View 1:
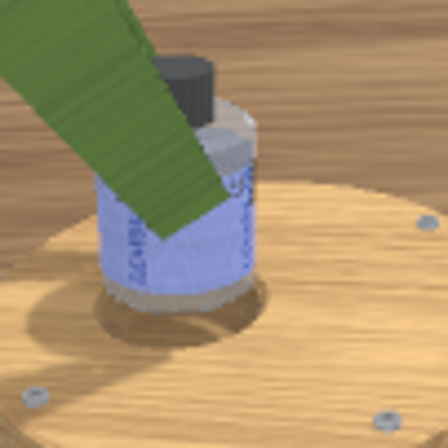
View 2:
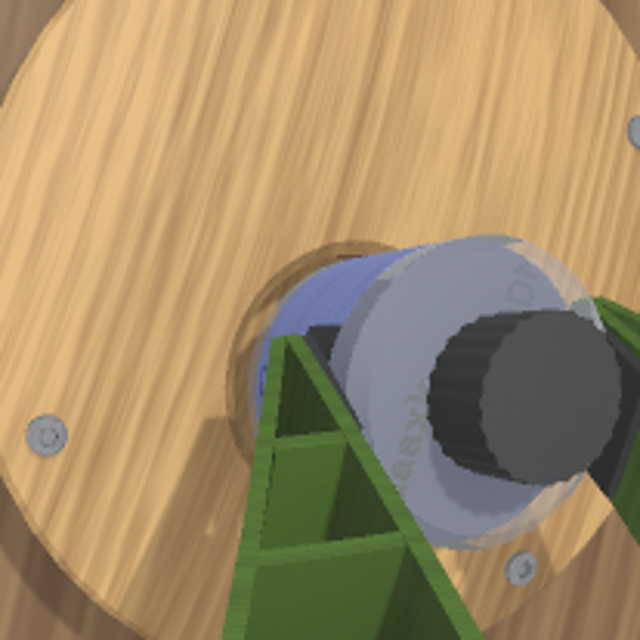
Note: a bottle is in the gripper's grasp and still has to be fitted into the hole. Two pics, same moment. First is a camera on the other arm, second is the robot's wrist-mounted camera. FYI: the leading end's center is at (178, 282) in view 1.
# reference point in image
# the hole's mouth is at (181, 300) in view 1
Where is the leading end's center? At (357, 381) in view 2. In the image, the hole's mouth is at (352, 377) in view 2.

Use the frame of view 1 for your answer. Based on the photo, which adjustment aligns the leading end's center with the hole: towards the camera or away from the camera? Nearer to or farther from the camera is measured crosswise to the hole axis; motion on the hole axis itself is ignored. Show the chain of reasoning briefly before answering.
View 1: leading end at (178, 282), hole at (181, 300)
View 2: leading end at (357, 381), hole at (352, 377)
Let g be the gap along the axis, d the offset away from view 1's camera, and s the offset to the right in view 1
s ≈ -0.1 mm
In view 1 it looks 4.2 mm out along the axis: 0.86 g + 0.52 d = 4.2
In view 2 it looks 0.9 mm out along the axis: 0.45 g - 0.87 d - 0.2 s = 0.9
Solving: g = 4.2 mm, d = 1.2 mm
Final answer: towards
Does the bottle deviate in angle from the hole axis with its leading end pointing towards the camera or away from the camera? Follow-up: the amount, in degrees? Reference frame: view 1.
towards, 3 deg
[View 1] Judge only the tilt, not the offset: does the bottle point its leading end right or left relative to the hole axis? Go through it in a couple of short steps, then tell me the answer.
Leading end at (178, 282)
50 mm back along its center line: (173, 75)
If it were straight, that would be at (158, 81)
The difference has a component of 15.1 px right
At about 4.71 px/mm, that's 15.1 / 4.71 = 3.2 mm
Its rear end leans asin(3.2 / 50) = 4° that way, so its leading end points left
Final answer: left
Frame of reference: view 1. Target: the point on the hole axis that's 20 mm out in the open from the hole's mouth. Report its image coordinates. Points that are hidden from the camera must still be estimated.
(173, 224)
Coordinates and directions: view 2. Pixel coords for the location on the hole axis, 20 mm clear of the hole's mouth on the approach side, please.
(416, 392)
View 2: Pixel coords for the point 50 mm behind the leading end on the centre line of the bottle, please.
(543, 397)
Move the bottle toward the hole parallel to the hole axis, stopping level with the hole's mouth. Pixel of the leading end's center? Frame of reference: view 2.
(345, 378)
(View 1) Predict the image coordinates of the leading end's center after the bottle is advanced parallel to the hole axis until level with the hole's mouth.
(180, 298)
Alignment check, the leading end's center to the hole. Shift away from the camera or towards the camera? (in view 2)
away
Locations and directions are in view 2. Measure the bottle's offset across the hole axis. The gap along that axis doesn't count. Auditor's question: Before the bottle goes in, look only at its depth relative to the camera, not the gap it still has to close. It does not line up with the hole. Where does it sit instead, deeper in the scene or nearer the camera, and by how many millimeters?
Nearer the camera, 1.1 mm
